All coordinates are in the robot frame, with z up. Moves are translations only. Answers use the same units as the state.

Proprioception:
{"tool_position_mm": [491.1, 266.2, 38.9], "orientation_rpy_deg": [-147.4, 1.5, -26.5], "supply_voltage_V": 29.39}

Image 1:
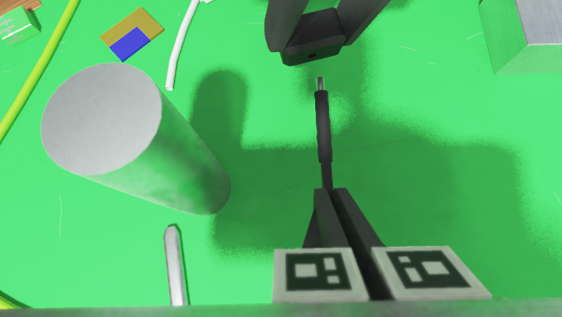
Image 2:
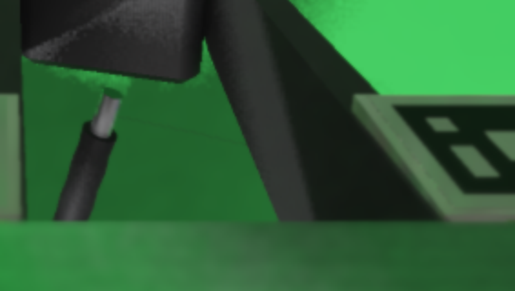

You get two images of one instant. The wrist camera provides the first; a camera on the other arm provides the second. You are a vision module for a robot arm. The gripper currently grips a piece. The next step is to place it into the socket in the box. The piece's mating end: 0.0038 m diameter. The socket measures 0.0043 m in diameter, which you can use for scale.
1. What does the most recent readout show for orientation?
[-147.4, 1.5, -26.5]
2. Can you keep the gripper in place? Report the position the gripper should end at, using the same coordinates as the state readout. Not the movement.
[491.1, 266.2, 38.9]
